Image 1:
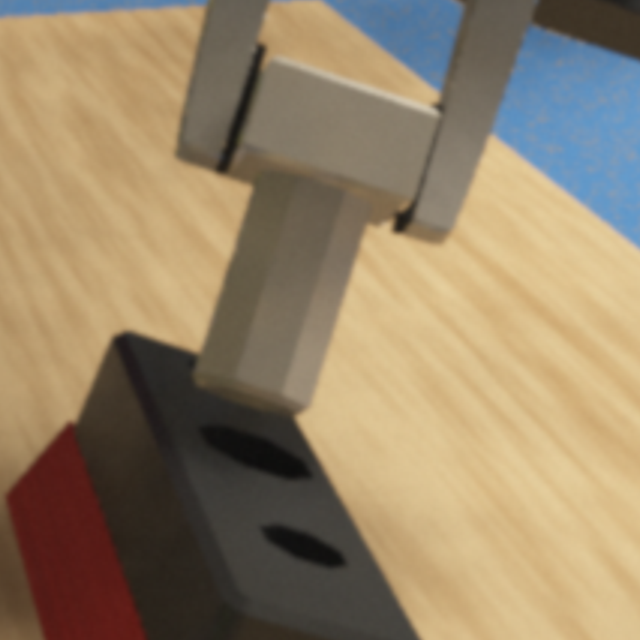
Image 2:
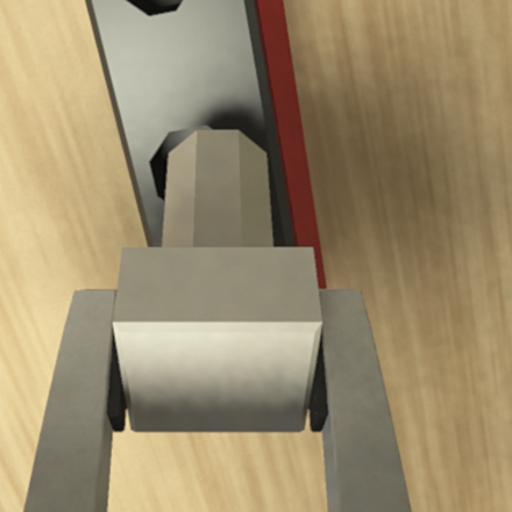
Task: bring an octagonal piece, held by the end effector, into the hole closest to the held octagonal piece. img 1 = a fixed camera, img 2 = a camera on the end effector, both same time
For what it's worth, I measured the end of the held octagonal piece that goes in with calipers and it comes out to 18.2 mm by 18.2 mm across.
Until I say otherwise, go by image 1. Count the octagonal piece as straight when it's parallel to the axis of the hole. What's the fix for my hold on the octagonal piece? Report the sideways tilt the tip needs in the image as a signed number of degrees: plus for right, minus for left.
-5°
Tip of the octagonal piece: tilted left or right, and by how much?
Right by 5°
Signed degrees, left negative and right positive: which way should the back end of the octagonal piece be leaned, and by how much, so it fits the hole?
+5°
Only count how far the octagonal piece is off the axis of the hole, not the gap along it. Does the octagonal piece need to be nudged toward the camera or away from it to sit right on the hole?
Away from it
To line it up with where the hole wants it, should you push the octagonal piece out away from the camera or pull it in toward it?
Push out
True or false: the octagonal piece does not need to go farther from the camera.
False
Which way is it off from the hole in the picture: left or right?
Left
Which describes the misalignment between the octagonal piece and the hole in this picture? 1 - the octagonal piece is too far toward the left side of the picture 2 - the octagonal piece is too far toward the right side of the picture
1
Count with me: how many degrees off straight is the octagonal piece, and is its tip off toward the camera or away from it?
21 degrees, toward the camera.
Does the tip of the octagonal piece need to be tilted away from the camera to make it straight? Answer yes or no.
yes
